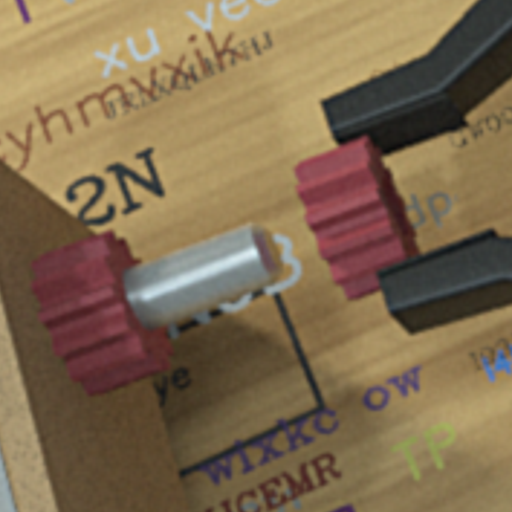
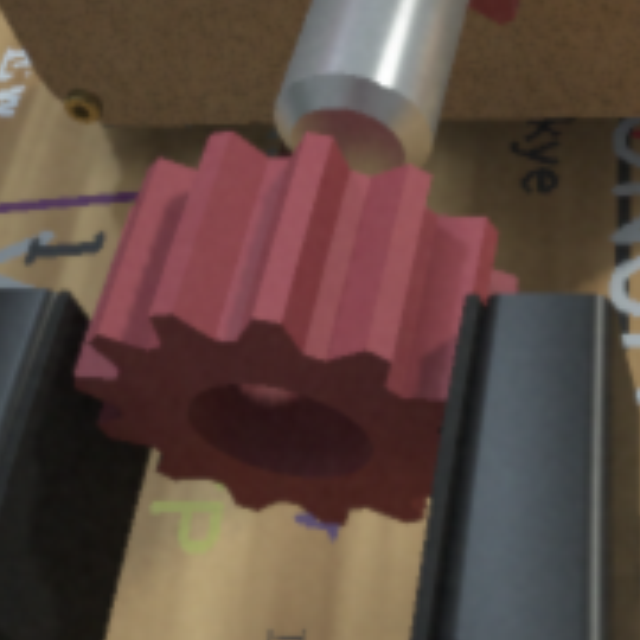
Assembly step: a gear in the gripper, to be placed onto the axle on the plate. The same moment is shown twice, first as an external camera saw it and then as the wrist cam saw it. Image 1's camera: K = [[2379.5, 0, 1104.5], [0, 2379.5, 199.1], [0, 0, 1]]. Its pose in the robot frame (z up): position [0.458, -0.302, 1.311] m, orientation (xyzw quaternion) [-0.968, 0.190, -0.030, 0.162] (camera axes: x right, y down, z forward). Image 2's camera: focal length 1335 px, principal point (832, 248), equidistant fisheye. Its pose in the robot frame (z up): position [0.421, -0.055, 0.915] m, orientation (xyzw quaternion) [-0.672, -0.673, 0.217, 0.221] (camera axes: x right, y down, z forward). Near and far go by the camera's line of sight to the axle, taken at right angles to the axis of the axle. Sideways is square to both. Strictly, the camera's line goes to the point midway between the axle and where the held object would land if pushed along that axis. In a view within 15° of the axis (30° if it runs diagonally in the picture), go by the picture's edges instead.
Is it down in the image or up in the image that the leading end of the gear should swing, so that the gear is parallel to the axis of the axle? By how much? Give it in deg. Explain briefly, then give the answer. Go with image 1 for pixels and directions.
Leading end at (325, 232)
10 mm back along its center line: (371, 215)
If it were straight, that would be at (371, 215)
The difference has a component of 0.0 px up in the image
At about 4.76 px/mm, that's 0.0 / 4.76 = 0.0 mm
Its tail end leans asin(0.0 / 10) = 0° that way
Answer: 0°

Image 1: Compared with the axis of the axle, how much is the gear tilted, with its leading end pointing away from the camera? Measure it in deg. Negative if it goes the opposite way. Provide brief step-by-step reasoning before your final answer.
If it were straight, the gear would be seen about 80° from end-on
It's seen about 80° from end-on
Its tail end leans 80 - 80 = 0°
Answer: 0

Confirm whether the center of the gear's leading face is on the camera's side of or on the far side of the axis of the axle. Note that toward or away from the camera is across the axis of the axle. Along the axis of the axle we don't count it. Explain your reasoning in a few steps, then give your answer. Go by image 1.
Image 1: leading end at (325, 232), axle at (274, 249)
Image 2: leading end at (321, 262), axle at (347, 148)
Let g be the gap along the axis, d the offset away from image 1's camera, and s the offset downward in image 1
s ≈ 0.4 mm
In image 1 it looks 10.8 mm out along the axis: 0.98 g + 0.2 d = 10.8
In image 2 it looks 0.4 mm across the axis (right is positive): 0.76 d - 0.65 s = 0.4
Solving: g = 10.8 mm, d = 0.9 mm
Answer: far side
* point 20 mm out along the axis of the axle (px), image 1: (365, 215)
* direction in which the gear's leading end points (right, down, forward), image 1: [-0.93, 0.36, -0.12]
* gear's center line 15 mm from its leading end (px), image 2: (279, 431)
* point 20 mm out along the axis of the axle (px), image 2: (292, 355)
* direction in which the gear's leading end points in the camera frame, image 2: [0.00, -0.81, 0.59]
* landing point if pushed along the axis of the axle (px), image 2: (350, 155)
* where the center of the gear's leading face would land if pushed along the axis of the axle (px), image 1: (275, 250)
